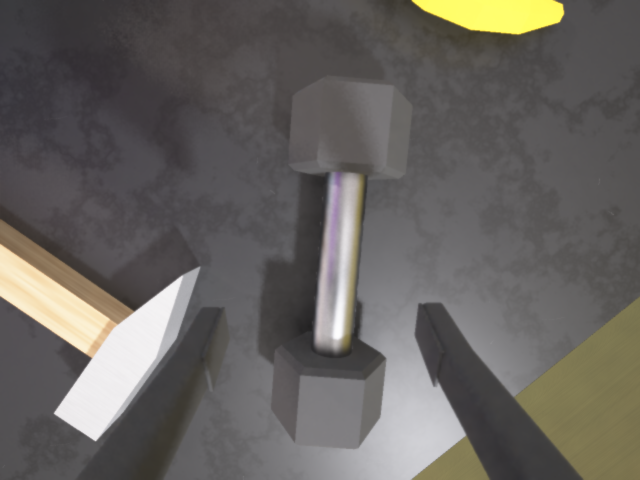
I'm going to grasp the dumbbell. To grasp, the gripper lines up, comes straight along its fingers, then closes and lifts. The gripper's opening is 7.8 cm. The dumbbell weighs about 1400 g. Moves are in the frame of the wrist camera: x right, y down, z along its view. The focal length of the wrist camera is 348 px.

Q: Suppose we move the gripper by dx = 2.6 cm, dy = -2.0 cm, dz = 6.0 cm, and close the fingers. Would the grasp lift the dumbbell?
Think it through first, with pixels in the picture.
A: Open fingertips: (298, 264) and (431, 262)
Their height above the table: 2.1 cm
Way in: clear.
The fingers overlap it by 2.3 cm from their tips.
Width at the pads: 2.3 cm
Once gripped, the pads press on it head-on.
Weight: about 1400 g
Center of mass: (338, 263)
The pads can hold that.
Answer: Yes

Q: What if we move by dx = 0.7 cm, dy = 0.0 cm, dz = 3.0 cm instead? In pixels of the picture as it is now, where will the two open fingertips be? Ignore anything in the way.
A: (257, 308) and (413, 305)

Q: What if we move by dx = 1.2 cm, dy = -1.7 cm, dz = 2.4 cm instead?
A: (265, 276) and (427, 273)

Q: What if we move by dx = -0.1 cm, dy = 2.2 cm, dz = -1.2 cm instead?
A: (217, 387) and (423, 383)

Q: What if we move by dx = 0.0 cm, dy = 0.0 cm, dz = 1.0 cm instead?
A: (233, 317) and (409, 313)
